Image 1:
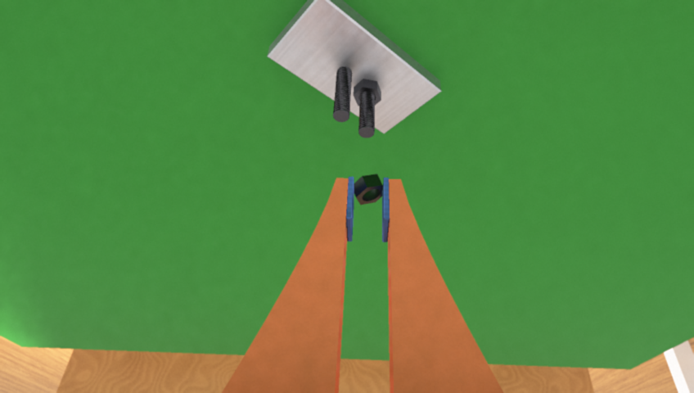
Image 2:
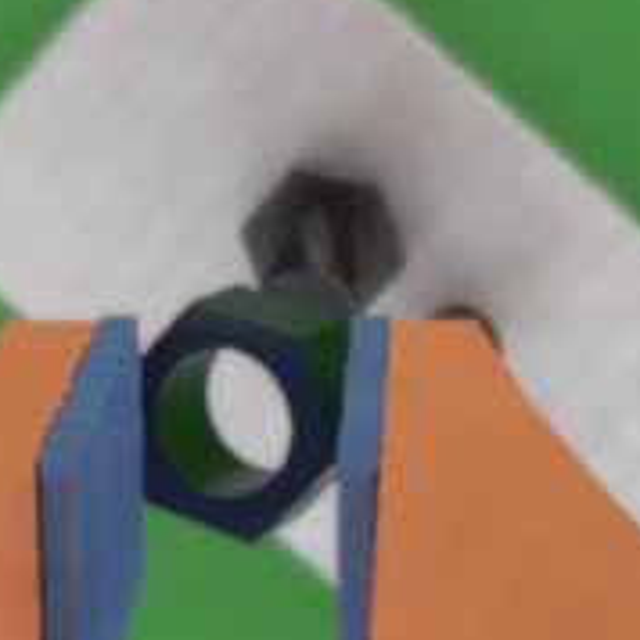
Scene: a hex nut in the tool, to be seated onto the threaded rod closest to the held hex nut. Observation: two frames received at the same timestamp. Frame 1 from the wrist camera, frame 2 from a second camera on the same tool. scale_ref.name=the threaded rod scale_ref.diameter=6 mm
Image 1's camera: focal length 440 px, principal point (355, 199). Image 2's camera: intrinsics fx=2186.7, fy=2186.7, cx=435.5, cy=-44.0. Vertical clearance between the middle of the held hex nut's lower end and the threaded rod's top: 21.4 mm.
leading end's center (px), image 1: (366, 183)
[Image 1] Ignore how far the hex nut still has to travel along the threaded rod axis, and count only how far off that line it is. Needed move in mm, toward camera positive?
2.0 mm
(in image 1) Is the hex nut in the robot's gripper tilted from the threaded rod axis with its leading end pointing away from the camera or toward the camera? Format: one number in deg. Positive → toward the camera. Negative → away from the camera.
3.3
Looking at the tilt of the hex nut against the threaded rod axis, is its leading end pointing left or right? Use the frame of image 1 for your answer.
left
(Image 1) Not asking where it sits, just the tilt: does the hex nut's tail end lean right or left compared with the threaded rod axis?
right
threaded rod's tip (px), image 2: (305, 322)
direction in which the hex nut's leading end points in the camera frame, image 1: [-0.34, -0.79, 0.51]
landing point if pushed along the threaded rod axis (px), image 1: (367, 136)
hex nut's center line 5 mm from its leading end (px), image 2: (222, 422)
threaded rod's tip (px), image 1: (366, 132)
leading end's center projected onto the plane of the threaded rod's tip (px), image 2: (301, 287)
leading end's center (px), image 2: (271, 398)
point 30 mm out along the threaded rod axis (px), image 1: (365, 200)
